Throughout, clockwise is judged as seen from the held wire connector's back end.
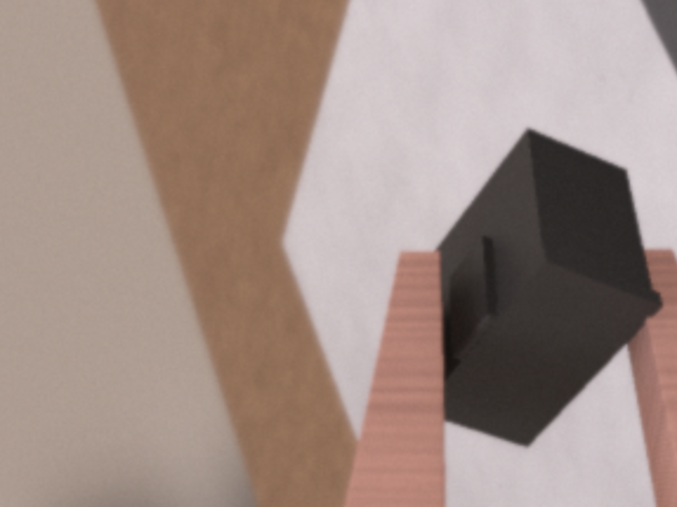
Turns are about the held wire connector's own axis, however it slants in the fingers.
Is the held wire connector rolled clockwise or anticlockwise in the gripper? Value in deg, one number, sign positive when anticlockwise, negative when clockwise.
-28.4
